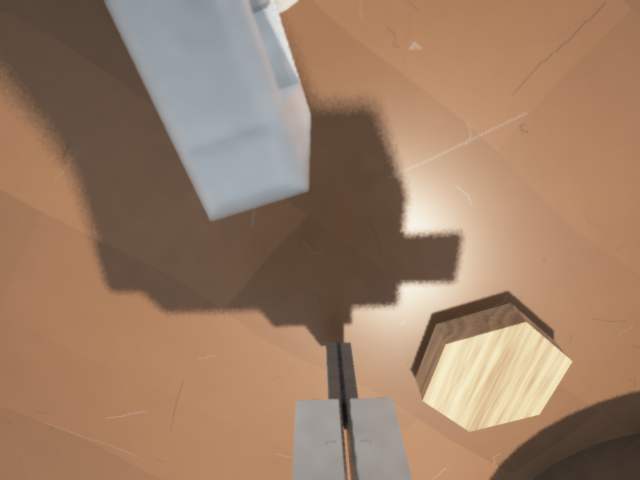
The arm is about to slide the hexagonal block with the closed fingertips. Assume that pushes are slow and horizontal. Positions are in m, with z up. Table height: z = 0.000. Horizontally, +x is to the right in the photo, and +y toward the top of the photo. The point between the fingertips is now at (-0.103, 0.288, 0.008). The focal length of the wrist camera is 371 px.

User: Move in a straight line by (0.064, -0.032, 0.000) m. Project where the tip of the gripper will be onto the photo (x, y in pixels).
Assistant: (476, 405)

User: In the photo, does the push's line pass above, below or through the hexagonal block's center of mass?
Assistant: Below it

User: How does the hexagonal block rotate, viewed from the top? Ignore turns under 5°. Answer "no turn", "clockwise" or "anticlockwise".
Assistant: anticlockwise
